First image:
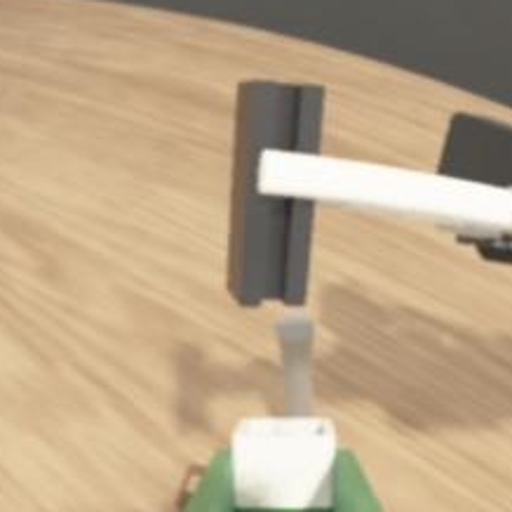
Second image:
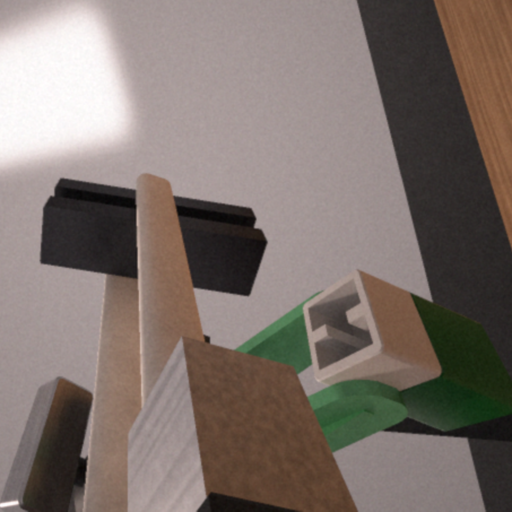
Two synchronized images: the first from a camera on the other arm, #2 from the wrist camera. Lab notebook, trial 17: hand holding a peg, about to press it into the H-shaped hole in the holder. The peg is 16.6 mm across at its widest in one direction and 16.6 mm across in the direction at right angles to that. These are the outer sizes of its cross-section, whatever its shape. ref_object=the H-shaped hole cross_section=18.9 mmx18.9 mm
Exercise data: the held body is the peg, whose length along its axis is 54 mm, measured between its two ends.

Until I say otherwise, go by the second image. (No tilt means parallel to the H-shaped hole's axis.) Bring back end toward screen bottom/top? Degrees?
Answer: Toward screen top, 14°
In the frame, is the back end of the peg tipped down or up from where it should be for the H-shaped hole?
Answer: down
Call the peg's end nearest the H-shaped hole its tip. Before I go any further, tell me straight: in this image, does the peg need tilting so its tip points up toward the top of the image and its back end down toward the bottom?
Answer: No
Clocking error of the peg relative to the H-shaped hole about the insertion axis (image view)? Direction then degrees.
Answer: CCW 18 deg
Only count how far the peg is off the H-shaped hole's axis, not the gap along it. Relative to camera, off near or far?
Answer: Near
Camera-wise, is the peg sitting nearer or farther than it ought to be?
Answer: nearer
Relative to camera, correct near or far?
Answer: Far
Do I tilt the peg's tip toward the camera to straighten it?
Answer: No.
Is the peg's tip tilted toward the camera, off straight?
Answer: Yes.
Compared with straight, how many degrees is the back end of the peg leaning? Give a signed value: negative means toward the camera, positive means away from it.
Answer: +8°
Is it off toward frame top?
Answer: Yes
